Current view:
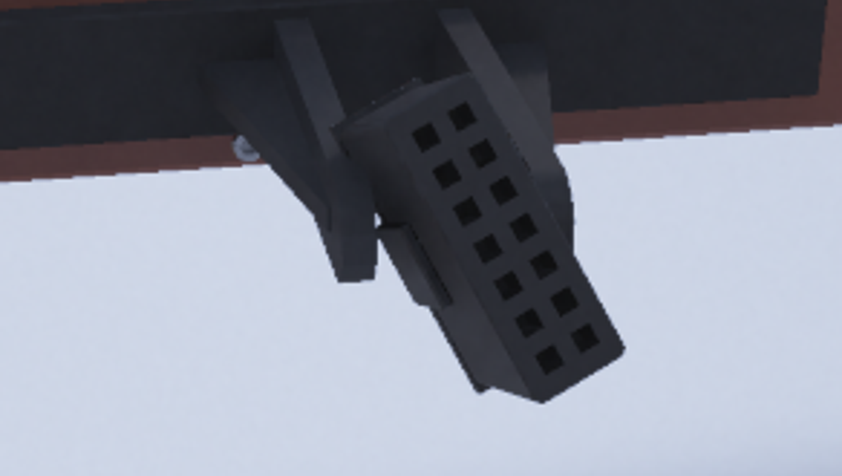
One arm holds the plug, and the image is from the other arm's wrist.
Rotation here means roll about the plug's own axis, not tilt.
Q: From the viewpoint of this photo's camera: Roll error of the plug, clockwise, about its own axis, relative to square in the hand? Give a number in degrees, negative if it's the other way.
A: -26
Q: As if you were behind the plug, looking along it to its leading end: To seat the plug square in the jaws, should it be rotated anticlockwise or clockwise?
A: anticlockwise
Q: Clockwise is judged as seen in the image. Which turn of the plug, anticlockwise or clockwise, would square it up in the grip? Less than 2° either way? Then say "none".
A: clockwise
